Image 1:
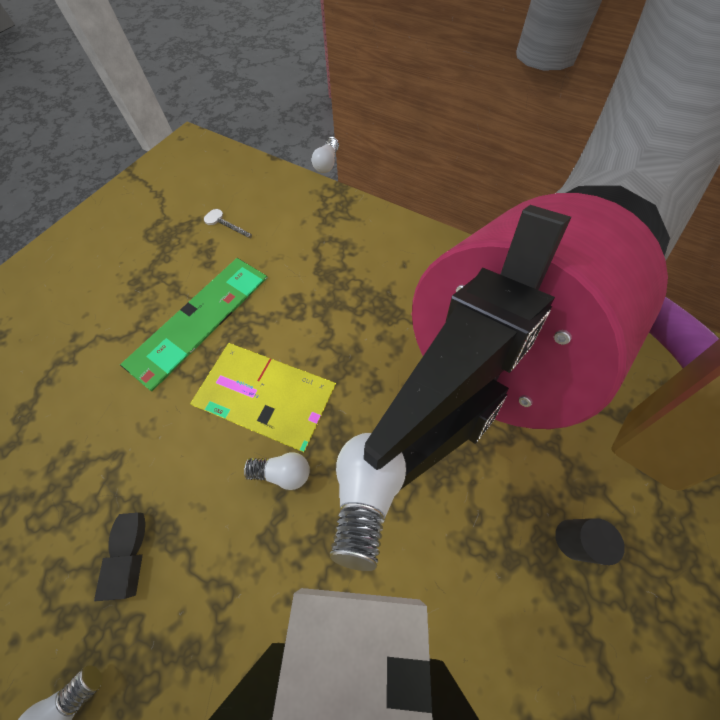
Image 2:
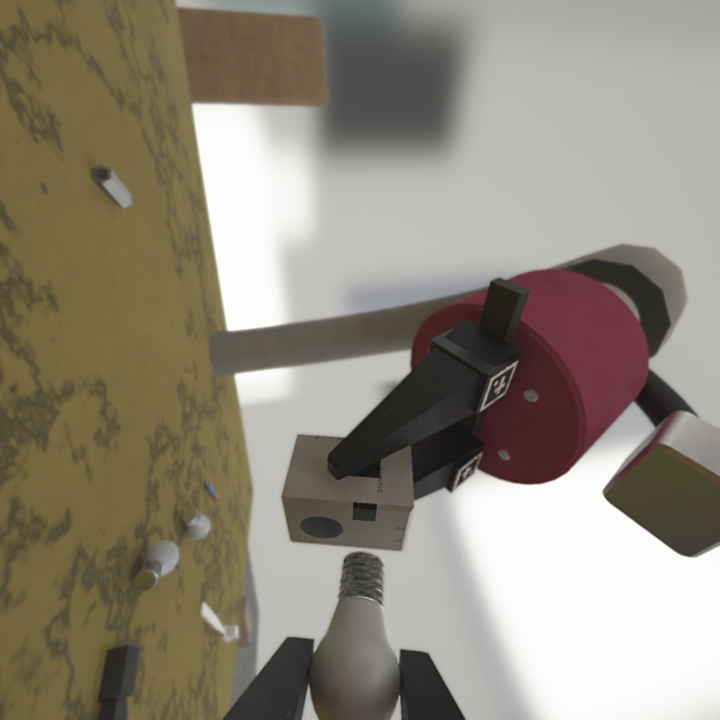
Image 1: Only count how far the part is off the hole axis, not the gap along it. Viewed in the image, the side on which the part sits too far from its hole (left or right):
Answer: Left

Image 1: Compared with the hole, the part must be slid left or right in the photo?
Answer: Right

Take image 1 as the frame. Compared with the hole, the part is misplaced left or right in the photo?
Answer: Left

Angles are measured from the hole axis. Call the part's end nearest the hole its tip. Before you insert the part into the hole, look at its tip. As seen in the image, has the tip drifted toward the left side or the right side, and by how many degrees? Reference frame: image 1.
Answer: The left side, 7 degrees

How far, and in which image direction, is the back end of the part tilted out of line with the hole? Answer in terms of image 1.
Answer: 7° to the right

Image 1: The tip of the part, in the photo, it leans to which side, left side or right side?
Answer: left

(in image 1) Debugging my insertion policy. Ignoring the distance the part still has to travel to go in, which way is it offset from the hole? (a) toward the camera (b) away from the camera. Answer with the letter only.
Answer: a
